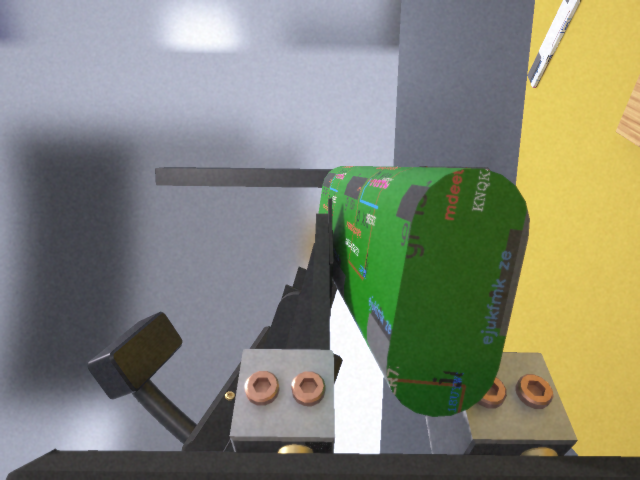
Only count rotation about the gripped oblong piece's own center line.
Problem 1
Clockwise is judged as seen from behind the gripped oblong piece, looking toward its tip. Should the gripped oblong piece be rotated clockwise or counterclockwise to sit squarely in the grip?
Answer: Counterclockwise

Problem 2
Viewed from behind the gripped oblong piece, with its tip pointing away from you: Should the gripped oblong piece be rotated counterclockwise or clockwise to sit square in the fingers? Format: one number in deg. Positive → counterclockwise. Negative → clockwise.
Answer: 8

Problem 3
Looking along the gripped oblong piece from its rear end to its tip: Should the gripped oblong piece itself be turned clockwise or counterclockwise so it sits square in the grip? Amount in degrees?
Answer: 8° counterclockwise

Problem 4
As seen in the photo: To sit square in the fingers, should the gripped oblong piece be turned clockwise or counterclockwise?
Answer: Counterclockwise
